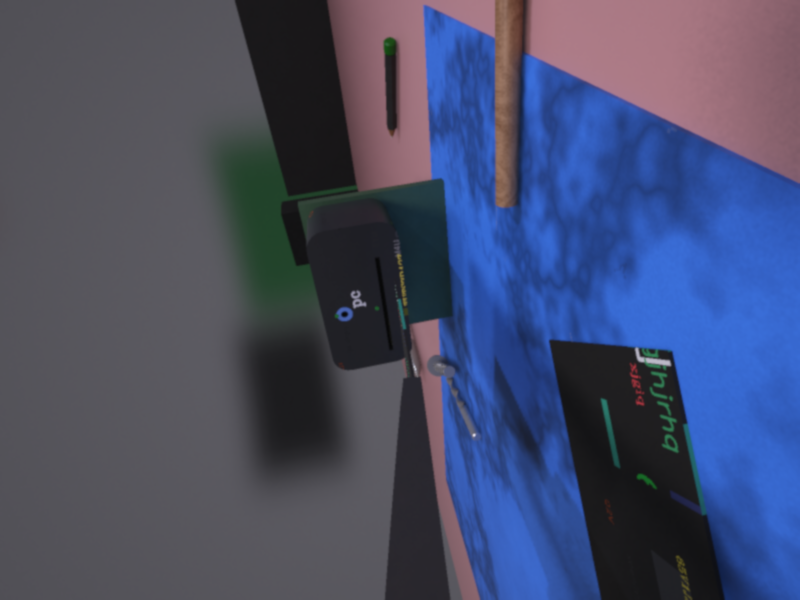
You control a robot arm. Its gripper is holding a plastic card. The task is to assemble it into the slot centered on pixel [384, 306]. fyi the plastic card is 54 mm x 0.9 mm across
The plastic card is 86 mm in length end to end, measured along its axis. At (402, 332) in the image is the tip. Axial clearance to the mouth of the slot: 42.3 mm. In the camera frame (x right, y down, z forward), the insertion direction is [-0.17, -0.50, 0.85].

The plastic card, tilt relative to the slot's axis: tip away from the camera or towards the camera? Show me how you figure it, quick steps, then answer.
Tip at (402, 332)
20 mm back along its center line: (408, 366)
If it were straight, that would be at (411, 362)
The difference has a component of 3.2 px away from the camera
At about 2.08 px/mm, that's 3.2 / 2.08 = 1.5 mm
Its rear end leans asin(1.5 / 20) = 4° that way, so its tip points towards the camera
Answer: towards

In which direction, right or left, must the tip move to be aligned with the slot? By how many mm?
left, 4.4 mm

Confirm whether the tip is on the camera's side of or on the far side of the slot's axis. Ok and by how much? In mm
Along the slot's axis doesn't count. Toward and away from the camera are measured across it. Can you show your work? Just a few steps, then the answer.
Tip at (402, 332), slot at (384, 306)
Gap along the axis ≈ 42.3 mm
Pushed straight in, it lands at (387, 284)
Its miss has a component of 20.5 px towards the camera
Scale that way ≈ 1.74 px/mm
Offset = 20.5 / 1.74 = 11.8 mm
Answer: camera's side, 11.8 mm

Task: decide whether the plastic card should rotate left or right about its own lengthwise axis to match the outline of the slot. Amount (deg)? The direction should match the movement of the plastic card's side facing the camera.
0°

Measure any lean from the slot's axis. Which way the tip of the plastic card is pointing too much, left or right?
It points too much to the right.

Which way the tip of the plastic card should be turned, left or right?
It should be turned to the left.
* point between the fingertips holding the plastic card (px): (424, 458)
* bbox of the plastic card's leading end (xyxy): [394, 280, 409, 376]
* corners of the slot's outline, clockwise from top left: (374, 258), (379, 257), (393, 349), (389, 350)
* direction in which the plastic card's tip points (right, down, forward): [-0.11, -0.58, 0.81]
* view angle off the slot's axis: 32°
